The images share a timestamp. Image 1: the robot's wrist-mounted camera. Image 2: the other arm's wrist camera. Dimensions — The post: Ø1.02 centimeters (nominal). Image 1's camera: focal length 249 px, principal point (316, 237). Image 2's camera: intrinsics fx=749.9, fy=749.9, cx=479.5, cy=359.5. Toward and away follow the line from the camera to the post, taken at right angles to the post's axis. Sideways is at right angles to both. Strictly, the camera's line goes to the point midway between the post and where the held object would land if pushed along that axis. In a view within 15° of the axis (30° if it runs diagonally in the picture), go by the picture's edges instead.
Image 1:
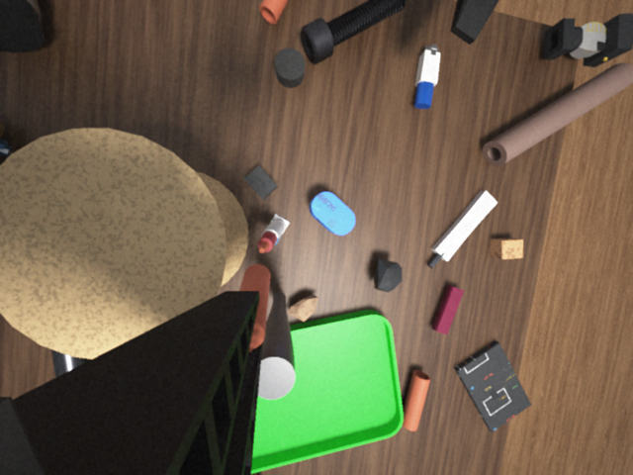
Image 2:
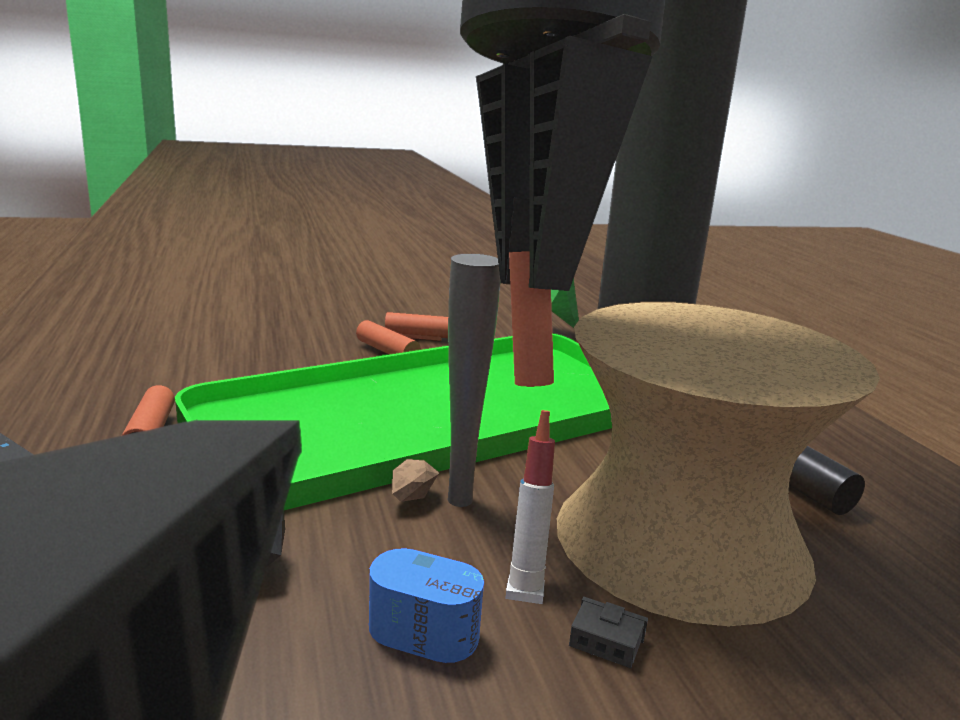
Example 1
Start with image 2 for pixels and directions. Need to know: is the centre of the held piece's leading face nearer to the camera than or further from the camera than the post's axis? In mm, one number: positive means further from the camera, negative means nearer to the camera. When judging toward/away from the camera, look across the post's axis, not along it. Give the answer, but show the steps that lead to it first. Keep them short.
Image 2: leading end at (534, 383), post at (545, 411)
Image 1: leading end at (257, 275), post at (261, 250)
Let g be the gap along the axis, d the offset away from image 2's camera, and s the offset to the right in image 2
s ≈ -5.1 mm
In image 2 it looks 9.6 mm out along the axis: 0.98 g + 0.2 d = 9.6
In image 1 it looks 13.0 mm out along the axis: 0.38 g + 0.92 d + 0.05 s = 13.0
Solving: g = 7.5 mm, d = 11.3 mm
Answer: 11.3
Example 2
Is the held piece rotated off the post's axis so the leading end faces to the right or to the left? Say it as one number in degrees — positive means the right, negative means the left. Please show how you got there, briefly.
Leading end at (534, 383)
30 mm back along its center line: (531, 301)
If it were straight, that would be at (543, 301)
The difference has a component of 12.1 px to the left
At about 2.78 px/mm, that's 12.1 / 2.78 = 4.4 mm
Its back end leans asin(4.4 / 30) = 8° that way, so its leading end points to the right
Answer: 8
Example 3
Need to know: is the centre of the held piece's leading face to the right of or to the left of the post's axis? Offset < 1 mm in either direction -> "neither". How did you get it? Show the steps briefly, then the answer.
Leading end at (534, 383), post at (545, 411)
Gap along the axis ≈ 7.5 mm
Pushed straight on, it lands at (532, 403)
Its miss has a component of 14.1 px to the left
Scale that way ≈ 2.79 px/mm
Offset = 14.1 / 2.79 = 5.1 mm
Answer: left
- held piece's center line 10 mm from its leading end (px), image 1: (255, 284)
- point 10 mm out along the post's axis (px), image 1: (257, 256)
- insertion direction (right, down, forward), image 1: [0.00, -0.28, 0.96]
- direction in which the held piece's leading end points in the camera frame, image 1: [-0.12, -0.34, 0.93]
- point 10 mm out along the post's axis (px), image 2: (548, 383)
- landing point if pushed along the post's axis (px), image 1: (260, 270)
